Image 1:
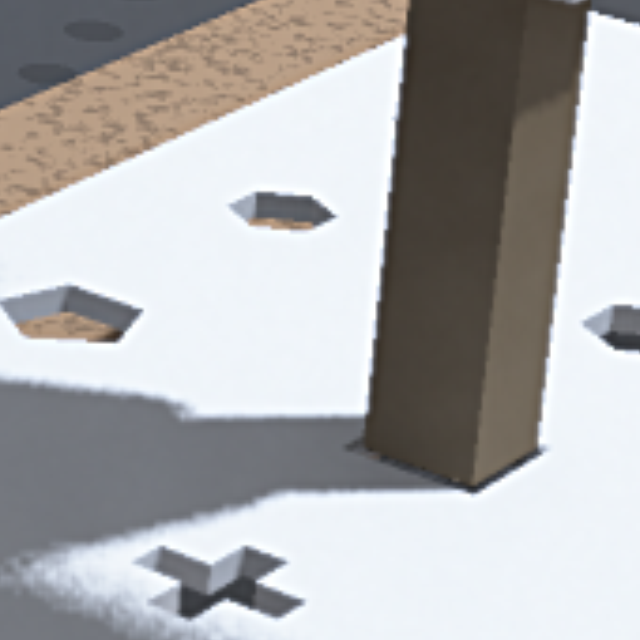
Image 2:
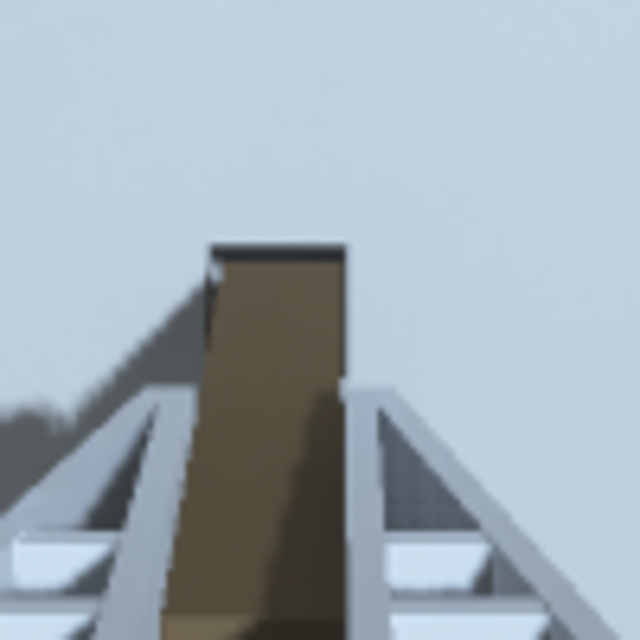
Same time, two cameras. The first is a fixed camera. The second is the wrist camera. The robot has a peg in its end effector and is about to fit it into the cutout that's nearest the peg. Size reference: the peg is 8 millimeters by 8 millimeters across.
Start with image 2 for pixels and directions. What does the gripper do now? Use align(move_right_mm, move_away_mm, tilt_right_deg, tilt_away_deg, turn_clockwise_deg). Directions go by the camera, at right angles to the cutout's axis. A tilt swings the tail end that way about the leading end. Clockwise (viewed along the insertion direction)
align(-0.4, -0.3, 0, 0, 0)
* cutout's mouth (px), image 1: [447, 447]
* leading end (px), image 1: [450, 449]
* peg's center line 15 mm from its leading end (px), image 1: [474, 231]
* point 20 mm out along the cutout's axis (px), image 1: [479, 155]
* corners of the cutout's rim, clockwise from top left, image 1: [347, 448], [423, 404], [547, 447], [472, 492]
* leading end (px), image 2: [282, 318]
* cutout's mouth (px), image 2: [276, 312]
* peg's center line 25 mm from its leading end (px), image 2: [273, 441]
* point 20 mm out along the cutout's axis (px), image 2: [268, 407]
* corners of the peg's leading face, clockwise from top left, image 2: [222, 260], [341, 260], [341, 375], [223, 375]
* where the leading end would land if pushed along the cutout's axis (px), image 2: [282, 317]
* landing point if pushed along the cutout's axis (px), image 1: [449, 451]

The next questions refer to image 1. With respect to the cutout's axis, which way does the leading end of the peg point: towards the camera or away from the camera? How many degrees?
0°

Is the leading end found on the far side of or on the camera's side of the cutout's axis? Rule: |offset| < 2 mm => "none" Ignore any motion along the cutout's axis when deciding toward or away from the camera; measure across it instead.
none
